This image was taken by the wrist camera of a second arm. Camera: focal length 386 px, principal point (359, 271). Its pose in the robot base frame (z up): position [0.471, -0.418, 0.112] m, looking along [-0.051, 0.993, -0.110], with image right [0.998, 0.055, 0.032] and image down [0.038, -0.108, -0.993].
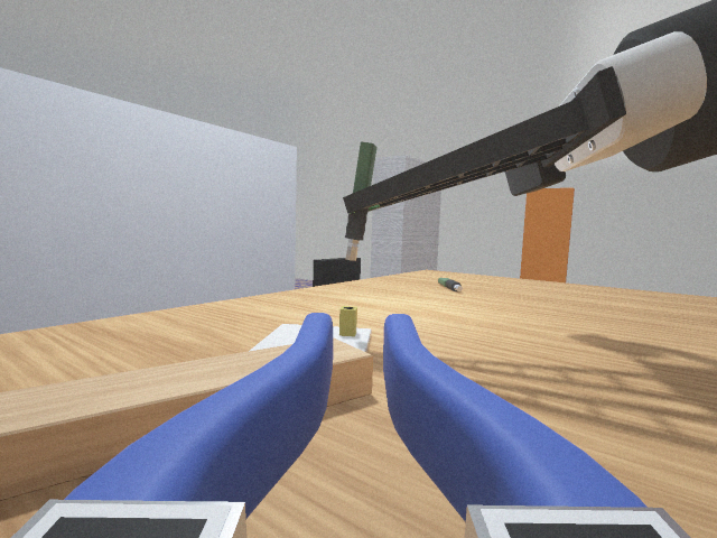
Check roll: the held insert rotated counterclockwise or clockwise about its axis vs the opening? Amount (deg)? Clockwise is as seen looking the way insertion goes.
Can't tell exactly from this view: probably between 20.0° clockwise and 27.0° counterclockwise. I'd look again from closer, or from another side.

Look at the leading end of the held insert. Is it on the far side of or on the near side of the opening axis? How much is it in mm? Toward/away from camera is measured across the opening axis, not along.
Unclear from this view: probably between 9.0 mm to the near side and 5.0 mm to the far side. A closer look or another angle would help.

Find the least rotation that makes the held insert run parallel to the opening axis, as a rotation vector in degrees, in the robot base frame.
[-2, -7, 0]

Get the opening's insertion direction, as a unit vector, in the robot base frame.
[0.00, 0.00, -1.00]

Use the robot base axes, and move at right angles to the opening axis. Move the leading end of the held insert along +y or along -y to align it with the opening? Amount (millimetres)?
Unclear from this view: somewhere between 7.0 mm -y and 7.0 mm +y. I'd look again from closer, or from another side.

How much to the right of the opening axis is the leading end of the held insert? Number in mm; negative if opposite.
0.4

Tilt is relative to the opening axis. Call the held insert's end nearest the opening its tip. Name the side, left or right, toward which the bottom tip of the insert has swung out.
left

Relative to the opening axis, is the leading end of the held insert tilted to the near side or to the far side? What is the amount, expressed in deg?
far side, 2.6°

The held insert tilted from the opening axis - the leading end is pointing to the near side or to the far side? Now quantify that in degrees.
far side, 2.6°

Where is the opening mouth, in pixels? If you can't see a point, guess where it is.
(348, 308)

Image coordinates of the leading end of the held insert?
(350, 259)

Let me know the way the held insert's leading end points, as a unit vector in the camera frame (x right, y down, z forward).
[-0.16, 0.98, 0.15]

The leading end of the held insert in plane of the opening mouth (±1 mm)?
no

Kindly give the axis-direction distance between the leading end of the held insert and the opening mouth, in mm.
30.0 mm

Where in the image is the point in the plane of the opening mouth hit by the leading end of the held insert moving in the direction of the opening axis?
(349, 308)
